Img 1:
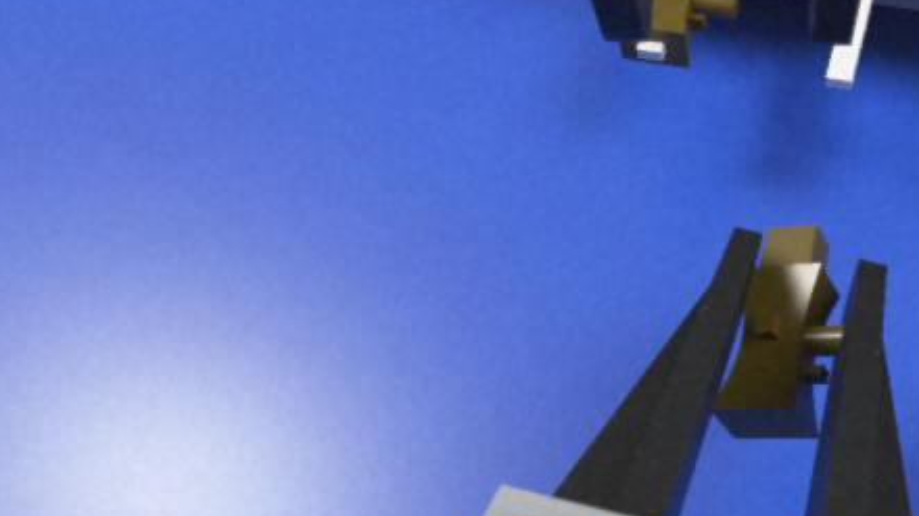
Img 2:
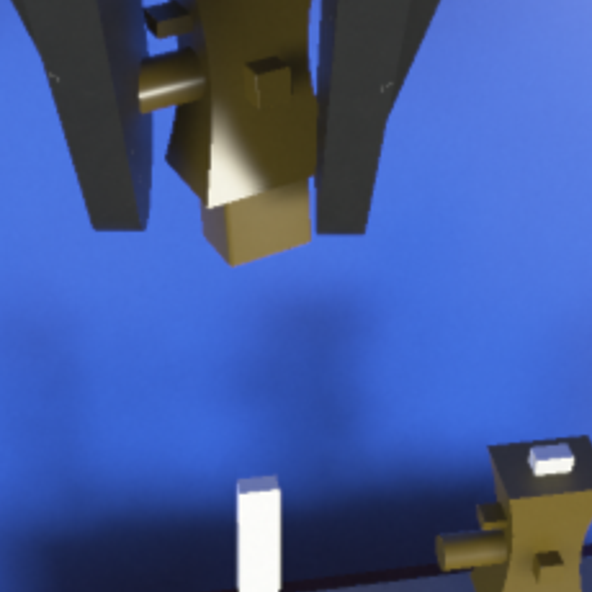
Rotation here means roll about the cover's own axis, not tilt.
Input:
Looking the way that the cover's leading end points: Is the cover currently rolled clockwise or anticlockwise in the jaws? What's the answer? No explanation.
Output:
Anticlockwise
